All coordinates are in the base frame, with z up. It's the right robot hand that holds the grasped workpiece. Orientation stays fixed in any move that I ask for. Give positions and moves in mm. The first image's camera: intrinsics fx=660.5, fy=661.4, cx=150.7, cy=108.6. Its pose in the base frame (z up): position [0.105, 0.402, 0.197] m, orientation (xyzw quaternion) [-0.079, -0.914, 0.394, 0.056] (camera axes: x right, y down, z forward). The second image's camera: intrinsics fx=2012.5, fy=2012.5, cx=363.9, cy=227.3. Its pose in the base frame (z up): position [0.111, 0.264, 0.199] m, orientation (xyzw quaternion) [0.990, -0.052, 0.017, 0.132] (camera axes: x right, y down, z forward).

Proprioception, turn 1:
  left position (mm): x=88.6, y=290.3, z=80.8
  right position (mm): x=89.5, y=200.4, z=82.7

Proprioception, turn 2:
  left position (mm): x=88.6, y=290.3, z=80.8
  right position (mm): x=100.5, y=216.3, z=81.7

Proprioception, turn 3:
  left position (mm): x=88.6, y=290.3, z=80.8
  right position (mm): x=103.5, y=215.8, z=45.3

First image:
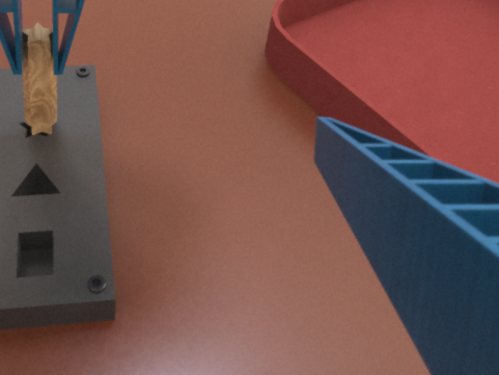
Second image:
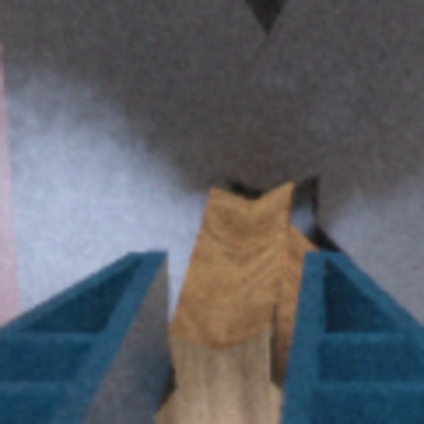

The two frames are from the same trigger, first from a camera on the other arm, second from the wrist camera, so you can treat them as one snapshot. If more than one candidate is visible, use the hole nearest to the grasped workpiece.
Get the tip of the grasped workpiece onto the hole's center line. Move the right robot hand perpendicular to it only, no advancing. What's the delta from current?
x=1.8, y=-0.3, z=0.0
